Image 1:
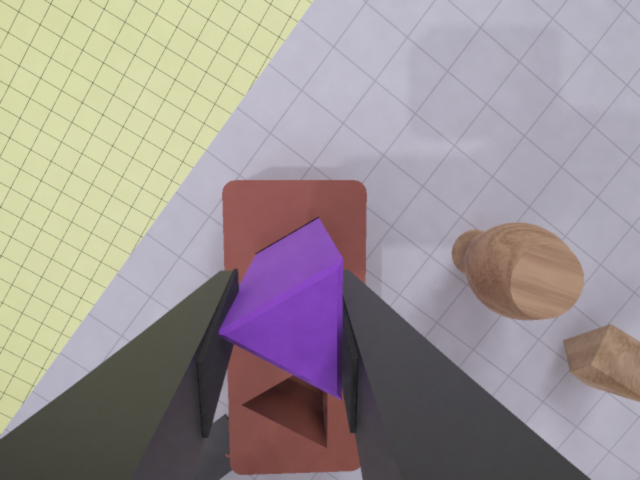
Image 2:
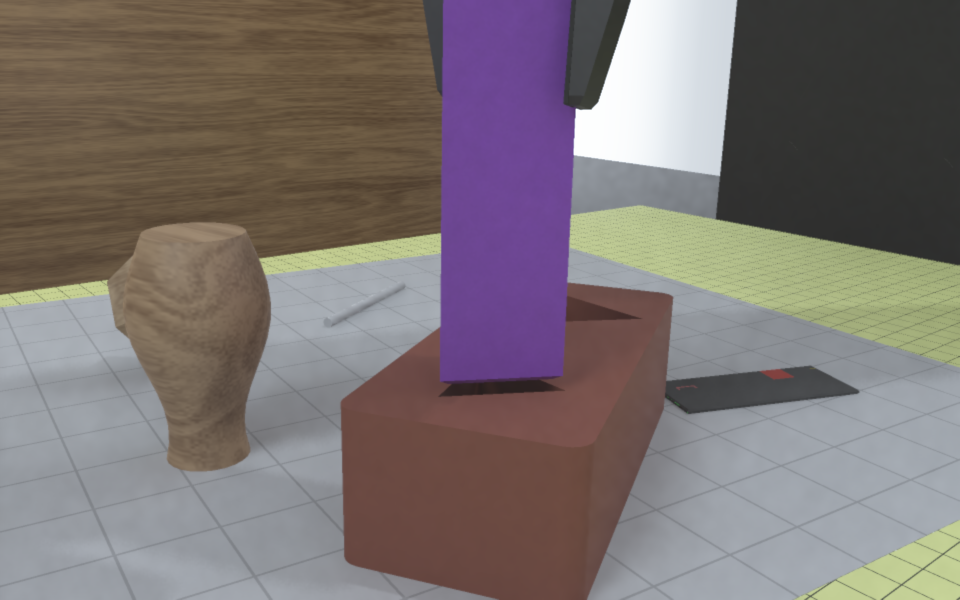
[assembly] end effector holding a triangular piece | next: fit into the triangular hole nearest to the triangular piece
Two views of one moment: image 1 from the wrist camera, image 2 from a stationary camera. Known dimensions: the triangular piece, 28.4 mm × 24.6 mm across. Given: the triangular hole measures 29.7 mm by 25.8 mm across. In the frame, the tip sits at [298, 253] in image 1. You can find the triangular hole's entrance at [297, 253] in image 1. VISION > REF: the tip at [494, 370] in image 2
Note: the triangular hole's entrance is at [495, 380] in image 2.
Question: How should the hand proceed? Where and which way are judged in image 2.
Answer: It's lined up and straight, so push it straight in.
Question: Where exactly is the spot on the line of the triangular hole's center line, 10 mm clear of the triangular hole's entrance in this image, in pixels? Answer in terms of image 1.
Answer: [297, 257]
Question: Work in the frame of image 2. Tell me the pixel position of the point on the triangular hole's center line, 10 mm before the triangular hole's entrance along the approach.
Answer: [496, 339]
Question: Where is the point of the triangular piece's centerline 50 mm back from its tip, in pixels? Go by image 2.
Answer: [500, 156]
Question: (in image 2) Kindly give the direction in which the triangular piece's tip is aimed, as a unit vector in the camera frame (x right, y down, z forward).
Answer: [-0.02, 0.96, 0.28]
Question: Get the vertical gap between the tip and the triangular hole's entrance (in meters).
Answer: 0.002 m
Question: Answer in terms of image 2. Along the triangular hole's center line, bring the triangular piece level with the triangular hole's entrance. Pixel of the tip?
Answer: [494, 380]
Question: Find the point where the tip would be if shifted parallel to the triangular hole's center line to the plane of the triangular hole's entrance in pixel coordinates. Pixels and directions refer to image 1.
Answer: [297, 252]
